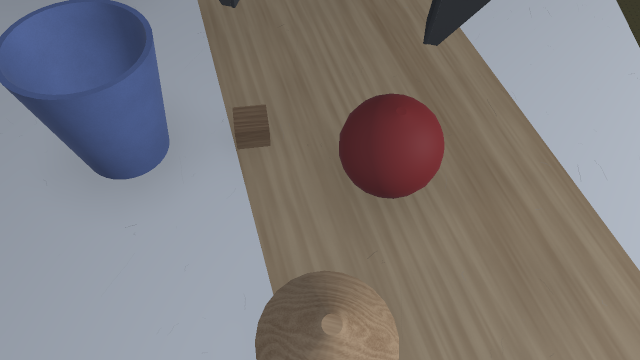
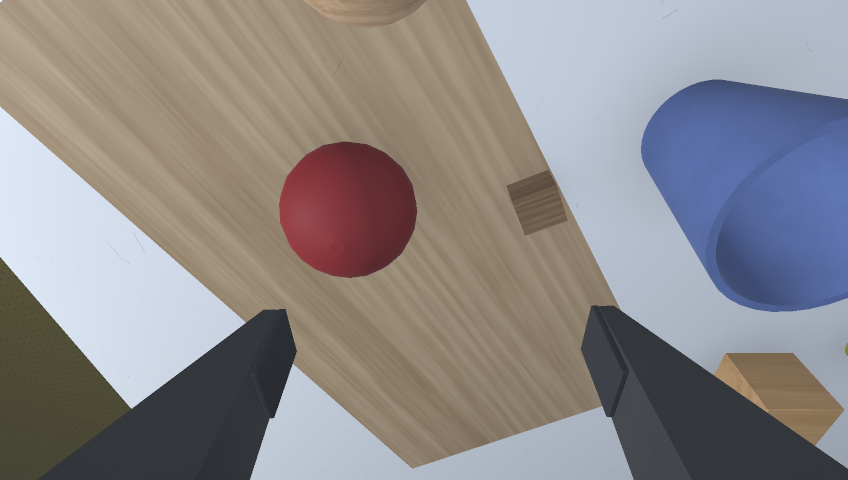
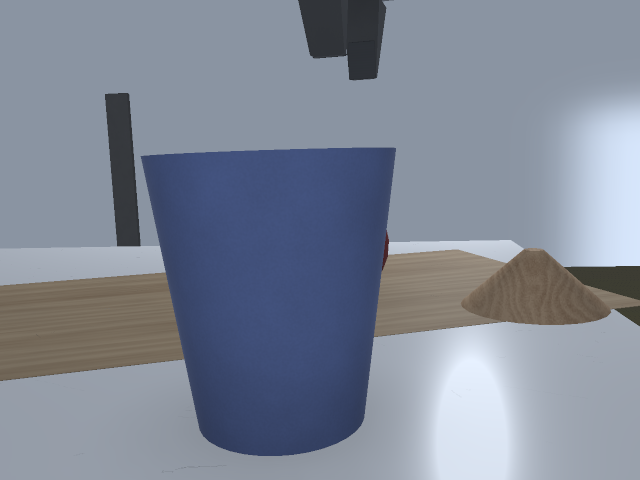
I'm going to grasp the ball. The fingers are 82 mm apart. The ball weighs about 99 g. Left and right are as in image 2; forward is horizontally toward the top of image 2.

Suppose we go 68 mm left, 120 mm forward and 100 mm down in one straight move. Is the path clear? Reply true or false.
true
